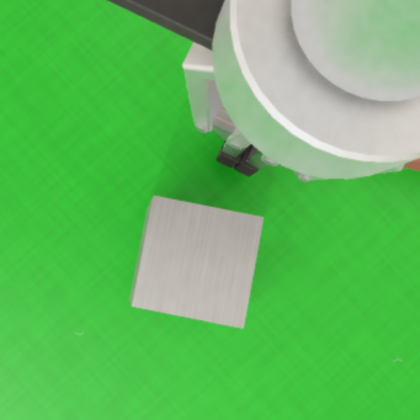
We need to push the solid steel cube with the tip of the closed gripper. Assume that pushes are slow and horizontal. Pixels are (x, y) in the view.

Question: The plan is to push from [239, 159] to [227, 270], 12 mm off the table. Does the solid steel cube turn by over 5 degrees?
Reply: Yes.
